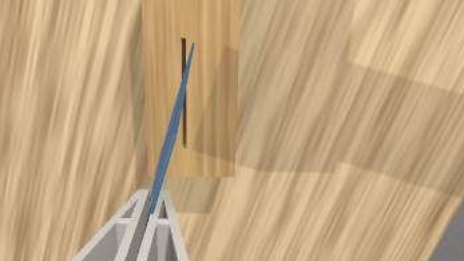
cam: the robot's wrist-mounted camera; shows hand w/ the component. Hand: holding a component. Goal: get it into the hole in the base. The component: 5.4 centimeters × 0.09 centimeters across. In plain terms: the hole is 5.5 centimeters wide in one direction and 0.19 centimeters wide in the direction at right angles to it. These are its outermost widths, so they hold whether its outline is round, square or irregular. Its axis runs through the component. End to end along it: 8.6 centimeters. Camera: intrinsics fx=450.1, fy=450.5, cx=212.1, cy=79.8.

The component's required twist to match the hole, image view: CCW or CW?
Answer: CCW
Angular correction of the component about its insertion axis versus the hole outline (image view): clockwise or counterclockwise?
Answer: counterclockwise
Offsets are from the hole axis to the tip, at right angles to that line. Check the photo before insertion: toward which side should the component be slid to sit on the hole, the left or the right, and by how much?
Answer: The right, 3 mm
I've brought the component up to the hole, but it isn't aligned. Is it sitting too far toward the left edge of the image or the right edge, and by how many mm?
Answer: The left edge, 3 mm
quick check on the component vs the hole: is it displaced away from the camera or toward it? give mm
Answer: toward the camera, 1 mm
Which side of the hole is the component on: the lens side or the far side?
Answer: the lens side
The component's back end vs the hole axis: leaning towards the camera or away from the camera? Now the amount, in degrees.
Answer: 0°
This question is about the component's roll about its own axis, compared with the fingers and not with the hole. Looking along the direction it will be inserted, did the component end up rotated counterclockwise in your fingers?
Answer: No
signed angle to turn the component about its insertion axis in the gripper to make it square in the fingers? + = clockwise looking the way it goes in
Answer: -16°
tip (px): (177, 99)
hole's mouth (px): (184, 95)
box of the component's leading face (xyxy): [162, 45, 194, 148]
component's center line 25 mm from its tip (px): (171, 123)
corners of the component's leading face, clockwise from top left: (191, 45), (194, 45), (164, 148), (162, 148)
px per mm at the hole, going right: 2.2
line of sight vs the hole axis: 22°
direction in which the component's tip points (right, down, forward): [0.01, -0.34, 0.94]
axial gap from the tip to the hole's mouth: 9 mm
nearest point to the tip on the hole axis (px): (182, 102)
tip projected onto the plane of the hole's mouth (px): (179, 92)
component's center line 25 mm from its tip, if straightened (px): (171, 123)
